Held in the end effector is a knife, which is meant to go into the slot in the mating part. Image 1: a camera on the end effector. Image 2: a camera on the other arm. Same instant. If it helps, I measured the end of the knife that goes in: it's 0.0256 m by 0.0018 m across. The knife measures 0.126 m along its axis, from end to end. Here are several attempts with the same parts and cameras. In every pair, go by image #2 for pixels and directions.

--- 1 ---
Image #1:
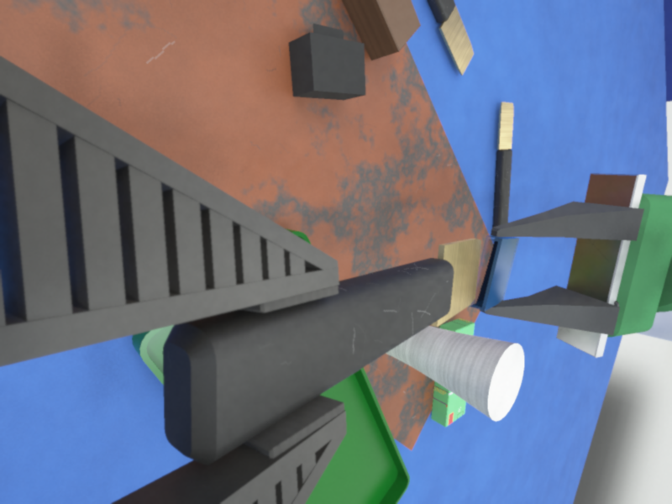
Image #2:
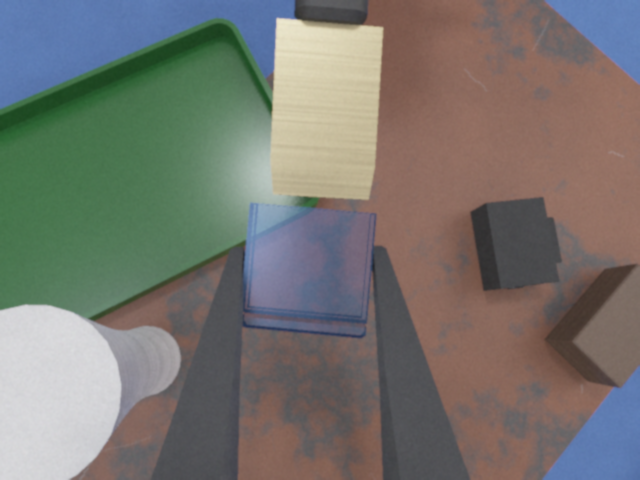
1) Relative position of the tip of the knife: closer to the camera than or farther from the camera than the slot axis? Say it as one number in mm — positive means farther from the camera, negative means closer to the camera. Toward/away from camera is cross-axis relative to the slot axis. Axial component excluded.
2.5

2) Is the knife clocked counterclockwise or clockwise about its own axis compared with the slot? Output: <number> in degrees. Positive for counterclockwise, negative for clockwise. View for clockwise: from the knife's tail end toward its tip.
6

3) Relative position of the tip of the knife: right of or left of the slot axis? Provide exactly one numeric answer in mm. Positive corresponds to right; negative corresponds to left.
1.5

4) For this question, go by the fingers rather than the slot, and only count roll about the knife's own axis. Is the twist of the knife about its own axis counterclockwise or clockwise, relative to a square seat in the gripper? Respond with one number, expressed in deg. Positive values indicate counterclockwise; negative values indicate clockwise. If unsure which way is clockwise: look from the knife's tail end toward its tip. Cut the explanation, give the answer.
-8

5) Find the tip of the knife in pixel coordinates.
(320, 197)

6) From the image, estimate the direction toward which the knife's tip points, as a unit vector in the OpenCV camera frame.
[-0.05, 1.00, 0.05]

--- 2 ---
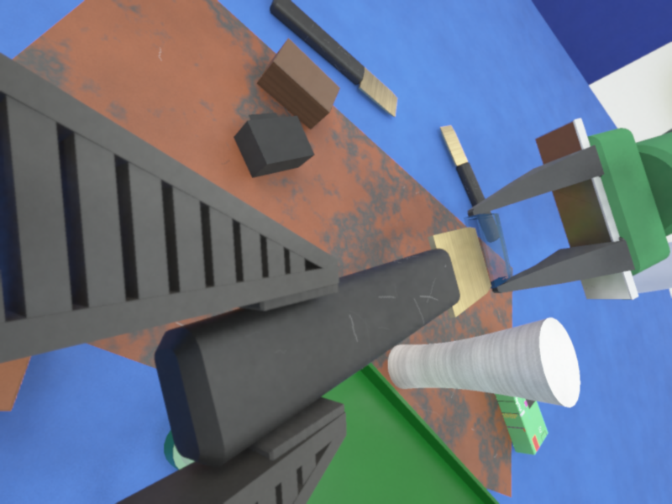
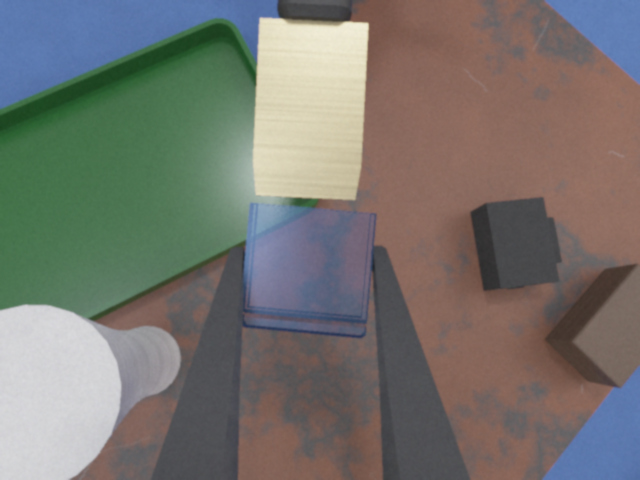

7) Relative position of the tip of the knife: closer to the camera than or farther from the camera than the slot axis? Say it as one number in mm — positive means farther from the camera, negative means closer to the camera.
-1.2

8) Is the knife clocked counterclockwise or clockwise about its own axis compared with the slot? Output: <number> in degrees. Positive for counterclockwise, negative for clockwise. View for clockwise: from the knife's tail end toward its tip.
2

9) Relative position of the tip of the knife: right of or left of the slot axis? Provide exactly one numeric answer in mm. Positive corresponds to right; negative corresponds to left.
-2.2

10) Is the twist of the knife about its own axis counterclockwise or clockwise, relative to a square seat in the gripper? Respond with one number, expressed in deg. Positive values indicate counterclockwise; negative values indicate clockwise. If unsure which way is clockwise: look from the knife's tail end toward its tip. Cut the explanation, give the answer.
12

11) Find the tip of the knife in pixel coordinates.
(305, 197)

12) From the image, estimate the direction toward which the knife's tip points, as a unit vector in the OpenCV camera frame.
[-0.05, 1.00, 0.01]
